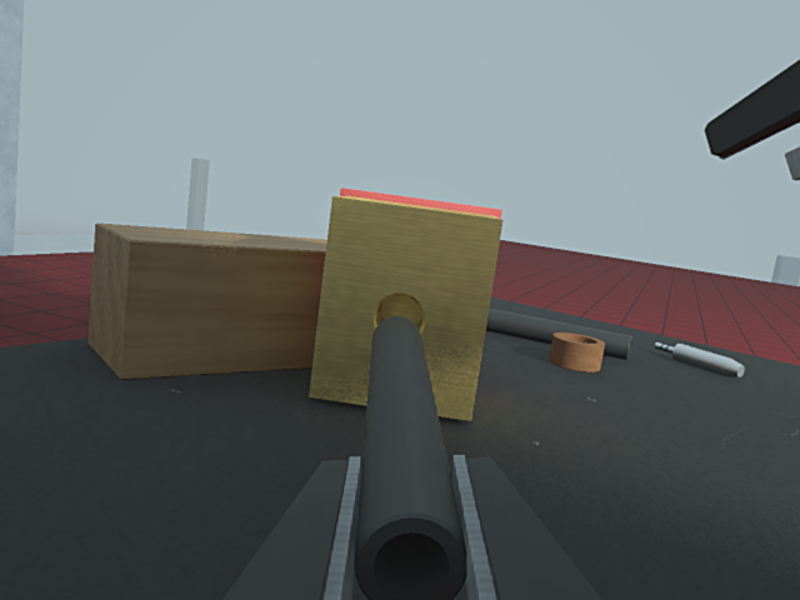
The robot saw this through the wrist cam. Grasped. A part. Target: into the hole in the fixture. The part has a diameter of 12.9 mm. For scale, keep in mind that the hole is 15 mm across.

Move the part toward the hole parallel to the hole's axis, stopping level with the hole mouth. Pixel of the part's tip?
x=404, y=313
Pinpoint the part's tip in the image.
x=396, y=340
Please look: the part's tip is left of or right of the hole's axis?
Right
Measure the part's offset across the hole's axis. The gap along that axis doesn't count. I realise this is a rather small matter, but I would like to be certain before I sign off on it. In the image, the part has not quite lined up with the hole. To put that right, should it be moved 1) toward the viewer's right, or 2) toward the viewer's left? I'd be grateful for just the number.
2
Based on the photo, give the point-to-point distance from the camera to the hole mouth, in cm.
21.6 cm
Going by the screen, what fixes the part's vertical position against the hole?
Bring it lower
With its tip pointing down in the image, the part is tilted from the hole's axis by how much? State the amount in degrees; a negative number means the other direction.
-2
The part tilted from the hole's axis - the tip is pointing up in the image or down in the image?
Up
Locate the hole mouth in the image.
x=399, y=319
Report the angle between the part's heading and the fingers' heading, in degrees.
2
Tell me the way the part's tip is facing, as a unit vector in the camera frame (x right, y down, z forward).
[-0.02, -0.19, 0.98]
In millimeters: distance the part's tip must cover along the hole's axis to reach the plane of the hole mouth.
Unclear when looking along the axis: about 25 to 47 mm. A look from the side would settle it.
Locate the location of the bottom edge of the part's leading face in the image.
x=396, y=364
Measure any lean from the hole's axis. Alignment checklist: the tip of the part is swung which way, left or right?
left
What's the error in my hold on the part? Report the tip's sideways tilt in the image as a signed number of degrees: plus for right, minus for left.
-4°
